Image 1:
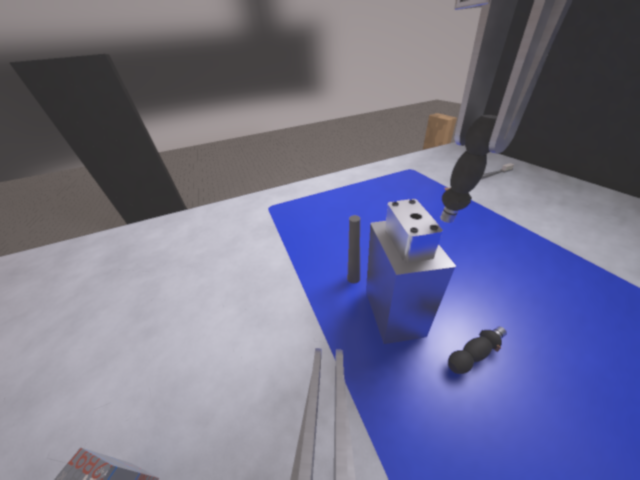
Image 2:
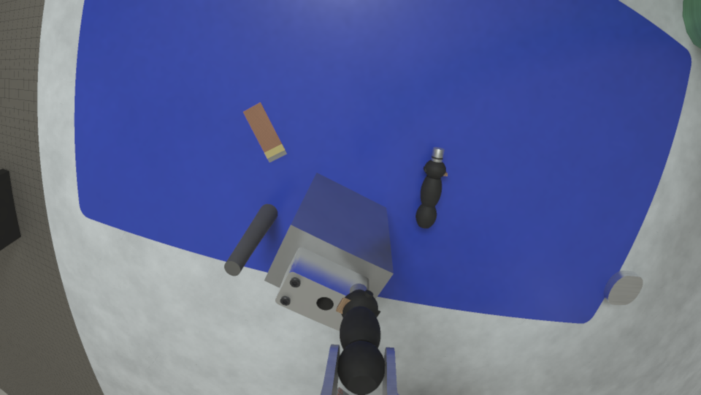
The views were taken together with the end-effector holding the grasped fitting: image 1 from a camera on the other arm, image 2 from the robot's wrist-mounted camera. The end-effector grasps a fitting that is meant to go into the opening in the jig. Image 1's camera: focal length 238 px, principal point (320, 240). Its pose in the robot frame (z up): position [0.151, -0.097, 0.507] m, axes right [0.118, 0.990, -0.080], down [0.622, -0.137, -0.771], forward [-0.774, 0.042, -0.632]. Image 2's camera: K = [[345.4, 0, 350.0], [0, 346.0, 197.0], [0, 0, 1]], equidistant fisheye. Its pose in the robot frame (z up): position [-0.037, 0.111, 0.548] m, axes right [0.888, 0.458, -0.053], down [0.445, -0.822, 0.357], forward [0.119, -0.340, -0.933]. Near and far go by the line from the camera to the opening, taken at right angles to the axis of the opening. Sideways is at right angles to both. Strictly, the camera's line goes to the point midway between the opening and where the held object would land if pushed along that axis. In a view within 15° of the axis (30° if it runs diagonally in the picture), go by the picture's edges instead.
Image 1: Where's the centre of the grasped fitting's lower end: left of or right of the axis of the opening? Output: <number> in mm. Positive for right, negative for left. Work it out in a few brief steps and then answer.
Tip at (446, 219), opening at (416, 216)
Gap along the axis ≈ 1.7 mm
Pushed straight in, it lands at (446, 221)
Its miss has a component of 30.5 px right
Scale that way ≈ 1.38 px/mm
Offset = 30.5 / 1.38 = 22.1 mm
=> +22.1
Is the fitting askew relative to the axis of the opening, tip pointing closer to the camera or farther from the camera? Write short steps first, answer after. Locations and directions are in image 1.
Tip at (446, 219)
50 mm back along its center line: (475, 153)
If it were straight, that would be at (467, 154)
The difference has a component of 1.9 px farther from the camera
At about 0.55 px/mm, that's 1.9 / 0.55 = 3.5 mm
Its tail end leans asin(3.5 / 50) = 4° that way, so its tip points closer to the camera
=> closer
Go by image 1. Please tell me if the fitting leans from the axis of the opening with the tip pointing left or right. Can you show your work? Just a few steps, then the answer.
Tip at (446, 219)
50 mm back along its center line: (475, 153)
If it were straight, that would be at (467, 154)
The difference has a component of 8.6 px right
At about 1.8 px/mm, that's 8.6 / 1.8 = 4.8 mm
Its tail end leans asin(4.8 / 50) = 6° that way, so its tip points left
=> left
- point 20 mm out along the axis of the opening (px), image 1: (420, 194)
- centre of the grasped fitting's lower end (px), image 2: (358, 290)
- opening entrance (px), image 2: (325, 303)
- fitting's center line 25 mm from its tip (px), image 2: (359, 316)
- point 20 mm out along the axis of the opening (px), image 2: (320, 327)
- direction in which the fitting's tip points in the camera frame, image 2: [0.00, -0.25, 0.97]
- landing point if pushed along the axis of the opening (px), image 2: (358, 289)
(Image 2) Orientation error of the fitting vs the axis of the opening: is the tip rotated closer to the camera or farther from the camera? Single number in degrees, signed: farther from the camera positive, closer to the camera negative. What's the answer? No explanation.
+6
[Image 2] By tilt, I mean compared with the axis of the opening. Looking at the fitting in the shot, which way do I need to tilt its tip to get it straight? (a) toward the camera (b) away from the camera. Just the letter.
a
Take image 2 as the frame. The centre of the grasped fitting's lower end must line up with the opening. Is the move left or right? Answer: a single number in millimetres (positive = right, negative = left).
-17.6
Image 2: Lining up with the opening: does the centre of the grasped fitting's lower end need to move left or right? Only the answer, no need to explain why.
left
